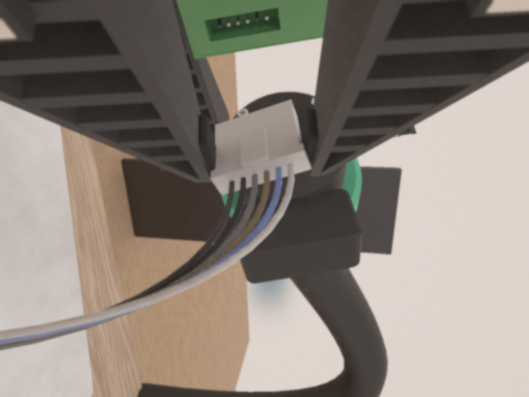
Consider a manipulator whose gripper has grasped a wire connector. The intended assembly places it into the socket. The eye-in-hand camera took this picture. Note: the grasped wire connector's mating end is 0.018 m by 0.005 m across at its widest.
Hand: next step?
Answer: Turn the wire connector 11.2 degrees clockwise, as seen from its rear end. Move the wire connector 1.8 mm to the left and 8.7 mm toward the viewer. Then slide it straight in.

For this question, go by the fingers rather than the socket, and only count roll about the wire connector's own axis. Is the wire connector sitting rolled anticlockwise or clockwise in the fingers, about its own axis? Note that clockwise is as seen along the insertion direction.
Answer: Anticlockwise

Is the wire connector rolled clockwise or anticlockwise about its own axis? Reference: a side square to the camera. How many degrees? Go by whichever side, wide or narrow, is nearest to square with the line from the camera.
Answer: 16.6 degrees anticlockwise

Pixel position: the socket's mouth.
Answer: (243, 25)

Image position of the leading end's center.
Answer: (256, 119)

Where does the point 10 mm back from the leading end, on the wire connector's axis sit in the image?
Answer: (258, 149)

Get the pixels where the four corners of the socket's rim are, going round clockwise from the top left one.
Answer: (204, 20), (278, 7), (280, 29), (209, 42)

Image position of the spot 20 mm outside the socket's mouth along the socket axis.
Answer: (245, 68)

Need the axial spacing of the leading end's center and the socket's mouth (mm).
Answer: 27.2

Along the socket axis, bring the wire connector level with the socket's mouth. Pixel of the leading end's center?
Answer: (251, 56)

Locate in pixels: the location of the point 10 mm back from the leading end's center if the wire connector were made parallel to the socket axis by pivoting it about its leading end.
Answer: (258, 150)
